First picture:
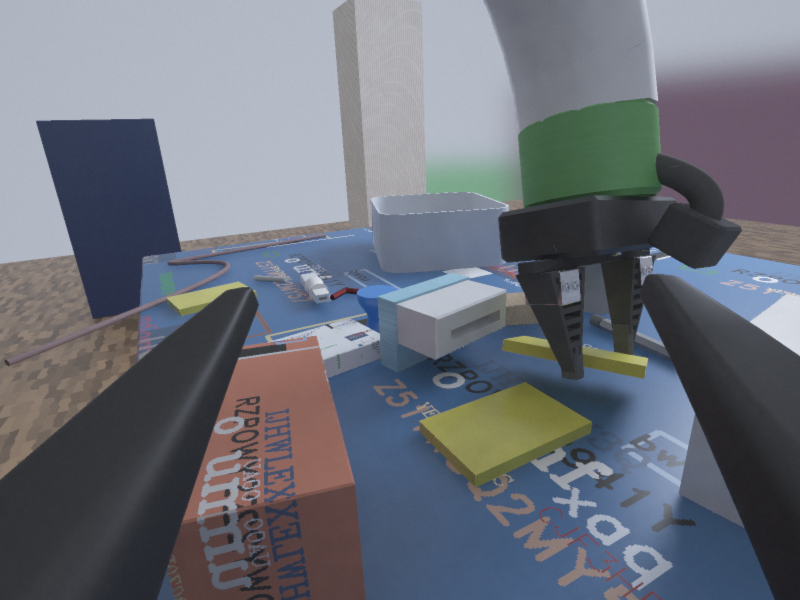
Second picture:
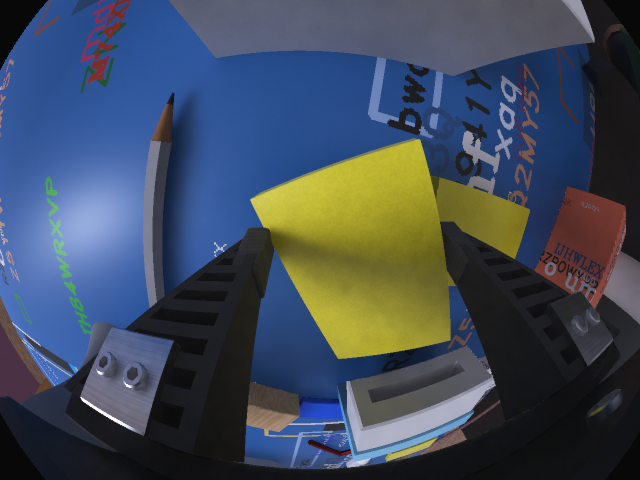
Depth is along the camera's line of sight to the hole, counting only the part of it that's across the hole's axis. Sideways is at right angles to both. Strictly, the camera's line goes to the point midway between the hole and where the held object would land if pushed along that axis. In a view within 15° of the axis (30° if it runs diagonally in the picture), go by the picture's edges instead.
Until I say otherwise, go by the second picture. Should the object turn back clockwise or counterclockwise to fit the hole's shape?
counterclockwise
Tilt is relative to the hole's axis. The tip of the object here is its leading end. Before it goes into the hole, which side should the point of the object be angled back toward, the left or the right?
It should be angled back toward the left.
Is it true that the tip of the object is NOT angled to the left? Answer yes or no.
yes
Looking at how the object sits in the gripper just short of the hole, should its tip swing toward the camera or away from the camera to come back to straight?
Its tip should swing 10° toward the camera.
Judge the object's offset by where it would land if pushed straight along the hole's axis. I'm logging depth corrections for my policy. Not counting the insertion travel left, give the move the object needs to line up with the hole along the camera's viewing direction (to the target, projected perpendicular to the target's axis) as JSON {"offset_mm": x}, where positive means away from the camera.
{"offset_mm": -1.3}
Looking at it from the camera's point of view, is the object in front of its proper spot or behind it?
behind
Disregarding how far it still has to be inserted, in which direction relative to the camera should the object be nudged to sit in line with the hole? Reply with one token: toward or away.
toward
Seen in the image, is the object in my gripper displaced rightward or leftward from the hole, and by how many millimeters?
Leftward, 16.2 mm
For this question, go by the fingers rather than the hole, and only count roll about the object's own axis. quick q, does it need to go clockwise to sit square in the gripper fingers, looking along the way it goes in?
no
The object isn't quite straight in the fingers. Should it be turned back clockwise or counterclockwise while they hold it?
It should be turned back counterclockwise, 13 degrees.
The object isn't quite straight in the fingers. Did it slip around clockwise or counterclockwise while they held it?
It slipped around clockwise, 13 degrees.
